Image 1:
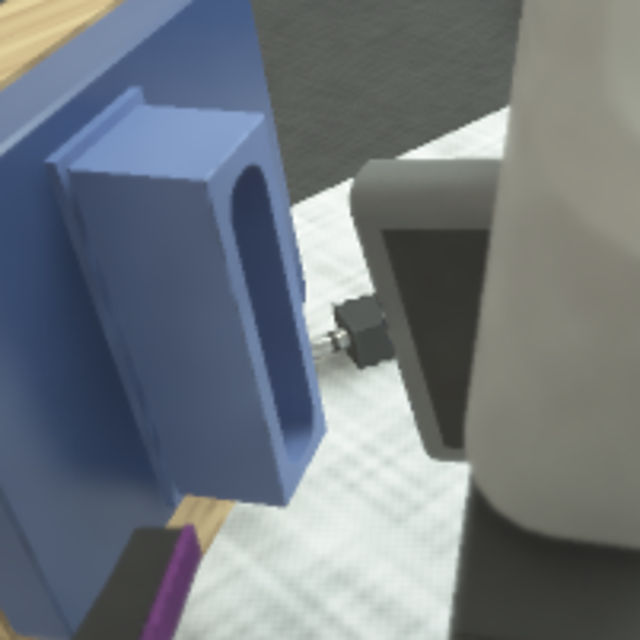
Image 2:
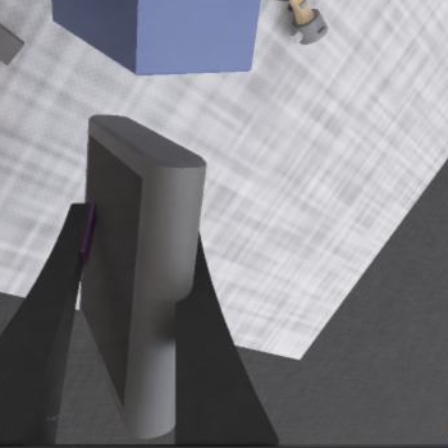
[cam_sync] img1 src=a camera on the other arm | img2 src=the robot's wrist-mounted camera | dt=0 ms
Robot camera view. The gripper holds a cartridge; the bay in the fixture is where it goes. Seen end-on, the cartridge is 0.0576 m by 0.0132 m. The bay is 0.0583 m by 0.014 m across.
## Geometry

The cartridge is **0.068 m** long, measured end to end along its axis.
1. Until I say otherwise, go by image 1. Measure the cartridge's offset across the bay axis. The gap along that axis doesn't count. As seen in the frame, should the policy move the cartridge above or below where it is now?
Below
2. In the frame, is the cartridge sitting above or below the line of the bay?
Above
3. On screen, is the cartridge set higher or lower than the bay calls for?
higher
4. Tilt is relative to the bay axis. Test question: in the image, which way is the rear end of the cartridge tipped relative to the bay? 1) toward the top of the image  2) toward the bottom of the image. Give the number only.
1
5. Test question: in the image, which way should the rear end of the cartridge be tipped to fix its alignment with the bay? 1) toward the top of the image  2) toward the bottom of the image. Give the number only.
2
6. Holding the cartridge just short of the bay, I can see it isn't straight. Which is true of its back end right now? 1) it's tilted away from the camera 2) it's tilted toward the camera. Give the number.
2
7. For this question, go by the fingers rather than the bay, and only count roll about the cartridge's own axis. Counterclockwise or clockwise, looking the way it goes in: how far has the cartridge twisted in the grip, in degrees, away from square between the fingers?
clockwise, 24.9 degrees
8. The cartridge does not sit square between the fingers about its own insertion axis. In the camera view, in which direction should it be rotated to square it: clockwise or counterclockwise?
Counterclockwise
